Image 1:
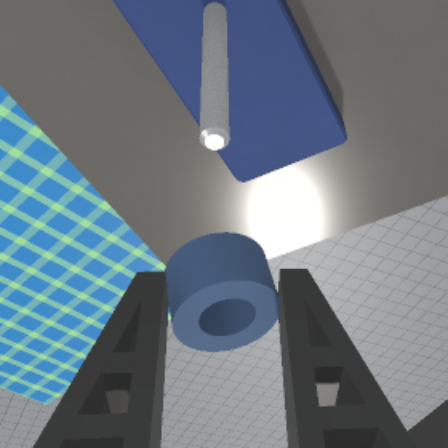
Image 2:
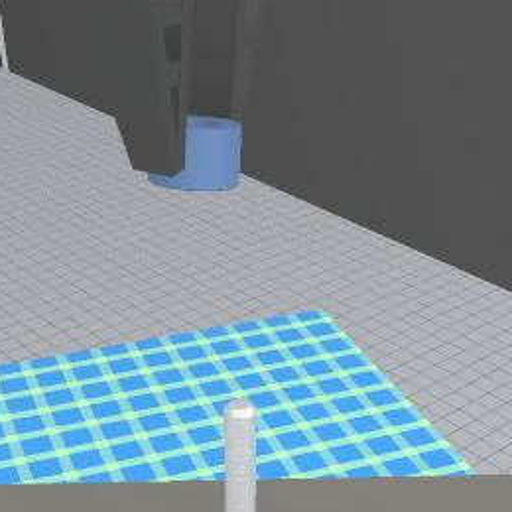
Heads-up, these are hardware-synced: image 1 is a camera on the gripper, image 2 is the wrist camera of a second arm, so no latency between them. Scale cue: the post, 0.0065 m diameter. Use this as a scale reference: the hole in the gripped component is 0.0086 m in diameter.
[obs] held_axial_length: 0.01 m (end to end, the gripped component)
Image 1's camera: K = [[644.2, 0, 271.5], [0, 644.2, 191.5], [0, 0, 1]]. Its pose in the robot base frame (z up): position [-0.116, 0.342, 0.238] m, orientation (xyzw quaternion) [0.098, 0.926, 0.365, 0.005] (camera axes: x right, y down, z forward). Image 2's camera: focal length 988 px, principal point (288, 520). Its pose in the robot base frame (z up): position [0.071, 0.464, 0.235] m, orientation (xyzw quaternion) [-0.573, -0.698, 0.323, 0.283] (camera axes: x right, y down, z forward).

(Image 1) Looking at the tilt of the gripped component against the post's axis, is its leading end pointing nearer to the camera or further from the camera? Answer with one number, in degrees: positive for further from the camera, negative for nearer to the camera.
2
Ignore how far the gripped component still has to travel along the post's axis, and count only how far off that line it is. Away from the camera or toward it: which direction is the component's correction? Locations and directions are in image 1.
Away from the camera.
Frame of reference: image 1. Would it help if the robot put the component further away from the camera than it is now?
Yes
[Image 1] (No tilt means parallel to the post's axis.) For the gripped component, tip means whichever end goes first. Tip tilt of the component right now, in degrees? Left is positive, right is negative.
+10°
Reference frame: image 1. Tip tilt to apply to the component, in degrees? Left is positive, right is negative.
-10°
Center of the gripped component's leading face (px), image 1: (215, 268)
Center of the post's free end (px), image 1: (214, 142)
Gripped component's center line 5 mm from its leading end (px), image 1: (221, 292)
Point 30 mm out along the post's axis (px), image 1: (214, 243)
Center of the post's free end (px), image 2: (239, 404)
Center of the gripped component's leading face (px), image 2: (193, 182)
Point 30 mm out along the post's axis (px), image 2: (238, 265)
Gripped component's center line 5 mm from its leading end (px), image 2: (194, 152)
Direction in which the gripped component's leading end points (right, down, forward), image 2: [-0.07, 0.87, 0.49]
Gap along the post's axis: 44 mm
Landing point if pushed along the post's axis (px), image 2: (200, 392)
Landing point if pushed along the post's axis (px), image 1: (216, 107)
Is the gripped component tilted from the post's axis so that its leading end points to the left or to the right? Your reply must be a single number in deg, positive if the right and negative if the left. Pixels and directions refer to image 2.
-3
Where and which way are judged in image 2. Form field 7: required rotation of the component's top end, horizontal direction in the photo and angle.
Left, 3°
